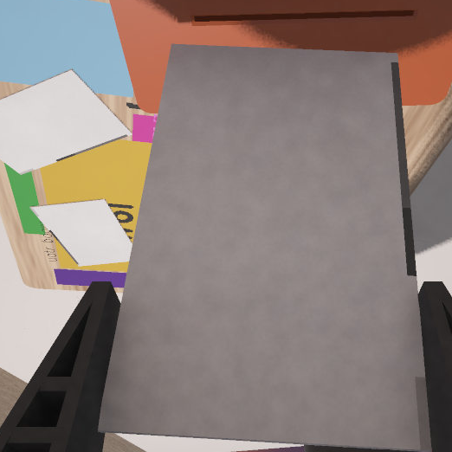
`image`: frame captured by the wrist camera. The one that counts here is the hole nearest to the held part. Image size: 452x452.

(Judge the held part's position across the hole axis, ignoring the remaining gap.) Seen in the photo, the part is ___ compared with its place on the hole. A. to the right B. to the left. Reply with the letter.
B
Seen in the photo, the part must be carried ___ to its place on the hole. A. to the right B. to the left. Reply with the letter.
A
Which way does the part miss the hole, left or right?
left
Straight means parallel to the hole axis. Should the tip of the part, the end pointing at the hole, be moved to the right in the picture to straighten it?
No
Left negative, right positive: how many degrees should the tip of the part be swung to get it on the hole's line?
-7°
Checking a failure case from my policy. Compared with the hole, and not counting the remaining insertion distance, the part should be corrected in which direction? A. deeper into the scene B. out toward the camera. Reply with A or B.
B
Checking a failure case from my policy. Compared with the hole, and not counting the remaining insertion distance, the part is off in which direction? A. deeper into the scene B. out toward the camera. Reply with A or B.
A
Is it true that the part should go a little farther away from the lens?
No
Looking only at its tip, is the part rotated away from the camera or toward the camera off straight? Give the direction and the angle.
Toward the camera, 6°
